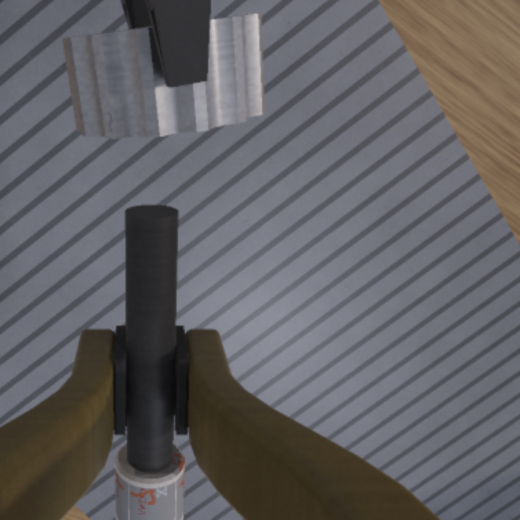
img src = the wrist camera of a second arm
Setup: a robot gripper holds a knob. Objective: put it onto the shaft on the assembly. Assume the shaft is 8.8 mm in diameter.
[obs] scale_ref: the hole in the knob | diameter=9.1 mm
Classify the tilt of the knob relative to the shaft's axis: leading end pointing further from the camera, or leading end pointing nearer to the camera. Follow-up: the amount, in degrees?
3° further

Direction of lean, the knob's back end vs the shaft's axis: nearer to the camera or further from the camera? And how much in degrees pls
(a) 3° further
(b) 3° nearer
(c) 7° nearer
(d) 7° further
b

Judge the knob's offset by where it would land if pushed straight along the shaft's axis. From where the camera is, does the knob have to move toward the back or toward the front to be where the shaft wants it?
front

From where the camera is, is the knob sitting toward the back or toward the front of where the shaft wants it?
back

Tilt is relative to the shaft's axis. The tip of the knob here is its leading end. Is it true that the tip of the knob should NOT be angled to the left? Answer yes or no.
no

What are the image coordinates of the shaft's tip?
(151, 211)

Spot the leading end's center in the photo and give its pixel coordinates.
(170, 118)

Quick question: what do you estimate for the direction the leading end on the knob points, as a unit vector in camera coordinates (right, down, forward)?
[0.12, 0.93, 0.36]

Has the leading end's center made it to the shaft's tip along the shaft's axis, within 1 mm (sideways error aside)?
No

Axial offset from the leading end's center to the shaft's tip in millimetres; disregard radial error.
15 mm

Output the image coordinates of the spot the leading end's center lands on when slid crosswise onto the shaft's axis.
(152, 120)
